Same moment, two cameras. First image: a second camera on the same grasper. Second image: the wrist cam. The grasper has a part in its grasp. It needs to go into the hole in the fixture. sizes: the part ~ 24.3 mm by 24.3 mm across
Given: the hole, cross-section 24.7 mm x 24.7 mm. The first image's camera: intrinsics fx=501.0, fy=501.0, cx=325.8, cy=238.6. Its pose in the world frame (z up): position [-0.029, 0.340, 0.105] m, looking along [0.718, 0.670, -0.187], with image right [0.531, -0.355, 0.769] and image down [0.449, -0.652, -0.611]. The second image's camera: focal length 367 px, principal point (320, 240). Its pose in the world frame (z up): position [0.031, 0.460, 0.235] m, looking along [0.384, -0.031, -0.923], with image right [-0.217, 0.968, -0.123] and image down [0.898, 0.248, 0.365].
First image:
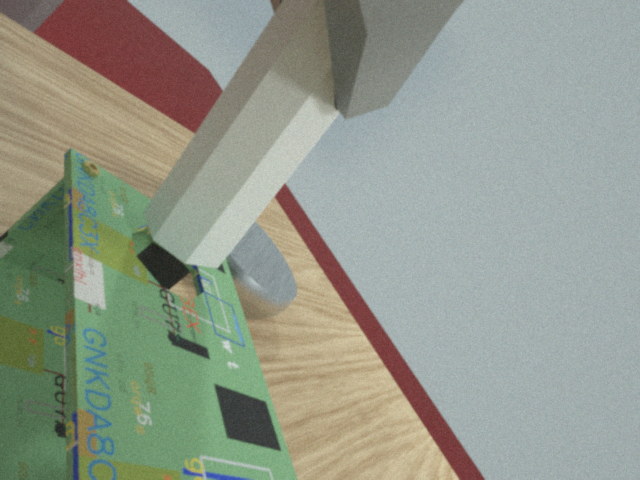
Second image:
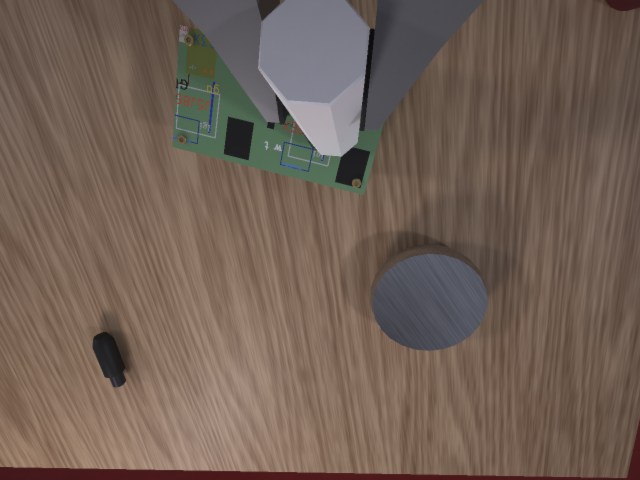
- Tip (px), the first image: (187, 235)
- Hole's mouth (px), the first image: (169, 261)
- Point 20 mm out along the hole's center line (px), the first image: (222, 216)
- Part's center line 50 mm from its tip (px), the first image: (292, 89)
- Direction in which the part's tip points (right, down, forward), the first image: [-0.61, 0.69, 0.39]
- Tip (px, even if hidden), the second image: (333, 130)
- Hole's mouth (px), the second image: (327, 127)
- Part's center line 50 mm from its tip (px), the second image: (326, 103)
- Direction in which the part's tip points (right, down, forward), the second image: [0.08, -0.11, 0.99]
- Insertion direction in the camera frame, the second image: [0.12, -0.36, 0.92]
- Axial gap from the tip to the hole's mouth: 7.9 mm
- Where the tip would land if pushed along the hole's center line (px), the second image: (335, 129)
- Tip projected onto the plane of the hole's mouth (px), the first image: (167, 252)
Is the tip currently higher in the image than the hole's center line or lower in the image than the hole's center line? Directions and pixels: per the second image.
Lower
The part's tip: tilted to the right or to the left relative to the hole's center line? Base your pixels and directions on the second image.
Left
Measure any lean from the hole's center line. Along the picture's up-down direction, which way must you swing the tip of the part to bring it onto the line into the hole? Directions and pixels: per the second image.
Upward
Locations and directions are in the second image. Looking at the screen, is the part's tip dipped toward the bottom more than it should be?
Yes
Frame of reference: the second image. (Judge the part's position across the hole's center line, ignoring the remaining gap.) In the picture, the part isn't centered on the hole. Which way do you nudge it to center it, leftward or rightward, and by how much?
Leftward, 3.6 mm
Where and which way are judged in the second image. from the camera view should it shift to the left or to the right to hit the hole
to the left
